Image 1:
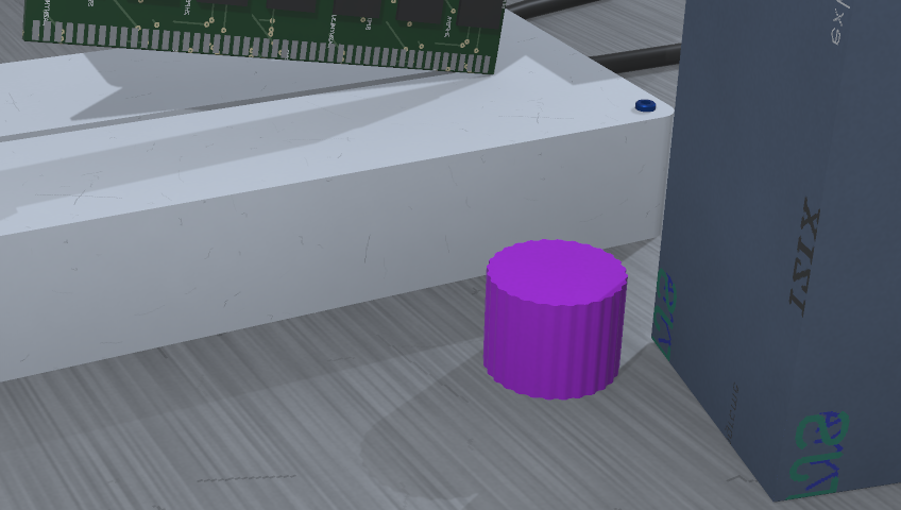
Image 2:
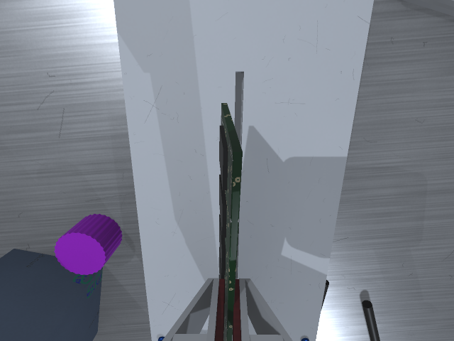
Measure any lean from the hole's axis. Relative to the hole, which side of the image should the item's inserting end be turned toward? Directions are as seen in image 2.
Right

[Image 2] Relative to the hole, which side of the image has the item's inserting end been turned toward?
Left

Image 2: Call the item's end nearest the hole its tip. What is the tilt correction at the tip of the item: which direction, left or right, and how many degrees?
Right, 6°

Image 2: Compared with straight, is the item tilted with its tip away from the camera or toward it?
It's tilted with its tip toward the camera.

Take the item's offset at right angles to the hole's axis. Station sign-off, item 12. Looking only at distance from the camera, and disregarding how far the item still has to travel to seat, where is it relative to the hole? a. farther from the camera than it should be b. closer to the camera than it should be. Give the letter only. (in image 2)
a

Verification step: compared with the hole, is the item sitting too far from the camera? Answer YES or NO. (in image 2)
YES

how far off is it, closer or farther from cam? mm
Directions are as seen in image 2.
farther, 8 mm

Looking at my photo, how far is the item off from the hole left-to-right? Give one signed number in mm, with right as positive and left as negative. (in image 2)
-5 mm

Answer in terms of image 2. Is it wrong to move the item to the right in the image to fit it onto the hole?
No

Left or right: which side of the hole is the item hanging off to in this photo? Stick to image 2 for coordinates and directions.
left
